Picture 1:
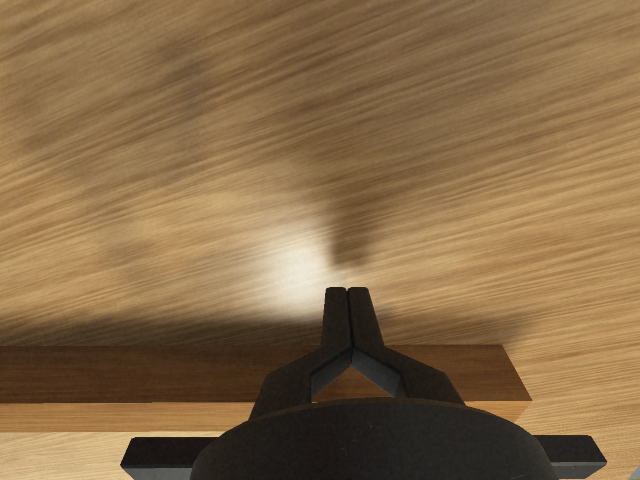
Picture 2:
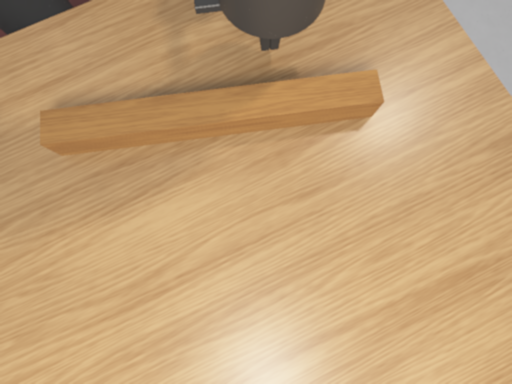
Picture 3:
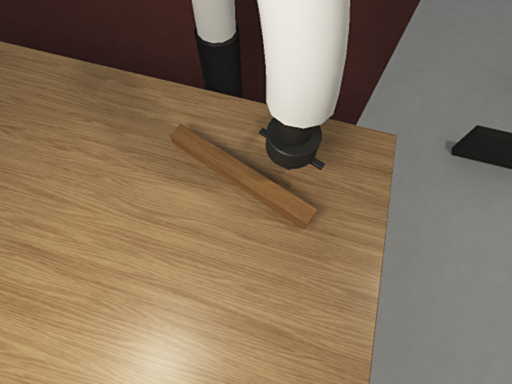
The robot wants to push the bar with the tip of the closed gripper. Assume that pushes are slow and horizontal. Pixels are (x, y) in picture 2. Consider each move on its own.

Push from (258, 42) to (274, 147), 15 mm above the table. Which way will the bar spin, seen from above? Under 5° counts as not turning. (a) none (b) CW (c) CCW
b

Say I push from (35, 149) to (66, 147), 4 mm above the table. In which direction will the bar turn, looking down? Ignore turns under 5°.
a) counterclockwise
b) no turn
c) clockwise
b

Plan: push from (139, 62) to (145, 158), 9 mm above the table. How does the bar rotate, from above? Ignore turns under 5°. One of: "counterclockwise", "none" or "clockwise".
counterclockwise

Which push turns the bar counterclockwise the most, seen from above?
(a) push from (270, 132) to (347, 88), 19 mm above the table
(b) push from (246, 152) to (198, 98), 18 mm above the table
(a)

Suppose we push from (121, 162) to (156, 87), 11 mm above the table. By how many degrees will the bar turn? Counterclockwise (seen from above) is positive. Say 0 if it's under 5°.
-21

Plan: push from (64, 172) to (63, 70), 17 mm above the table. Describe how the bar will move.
It slides, and turns clockwise by about 25° (seen from above).

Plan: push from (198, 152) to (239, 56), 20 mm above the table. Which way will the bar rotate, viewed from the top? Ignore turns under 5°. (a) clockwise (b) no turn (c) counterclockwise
b

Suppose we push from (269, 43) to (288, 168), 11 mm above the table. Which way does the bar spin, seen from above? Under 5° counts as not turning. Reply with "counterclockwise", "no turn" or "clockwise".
clockwise

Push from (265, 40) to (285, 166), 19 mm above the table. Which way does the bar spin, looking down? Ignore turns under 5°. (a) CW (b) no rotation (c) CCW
a

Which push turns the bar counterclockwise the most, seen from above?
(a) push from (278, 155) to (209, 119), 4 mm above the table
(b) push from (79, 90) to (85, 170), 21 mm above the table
(b)
